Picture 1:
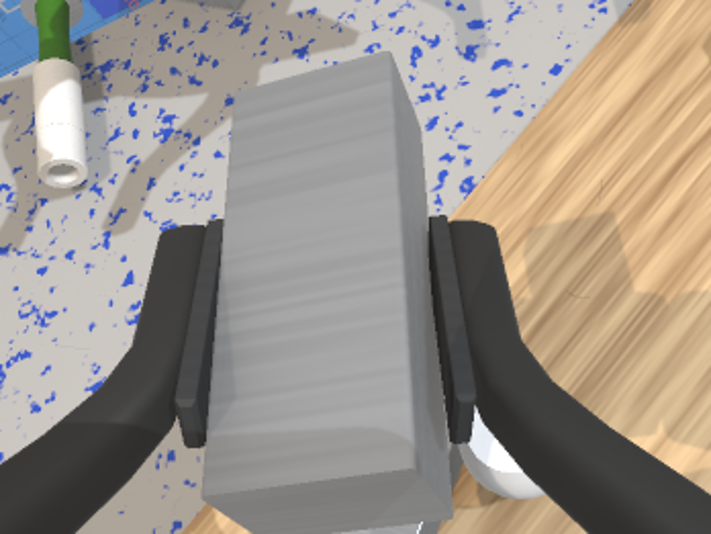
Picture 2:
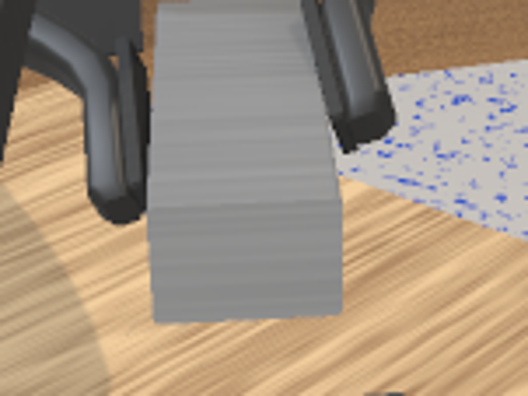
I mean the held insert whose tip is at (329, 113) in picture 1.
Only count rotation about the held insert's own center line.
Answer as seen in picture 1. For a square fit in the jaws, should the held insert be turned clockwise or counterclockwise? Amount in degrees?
clockwise, 18°

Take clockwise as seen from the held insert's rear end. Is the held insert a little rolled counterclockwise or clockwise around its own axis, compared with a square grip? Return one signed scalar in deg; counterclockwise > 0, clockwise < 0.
18

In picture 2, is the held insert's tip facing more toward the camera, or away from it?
toward

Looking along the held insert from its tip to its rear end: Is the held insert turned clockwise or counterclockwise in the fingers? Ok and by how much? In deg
clockwise, 18°
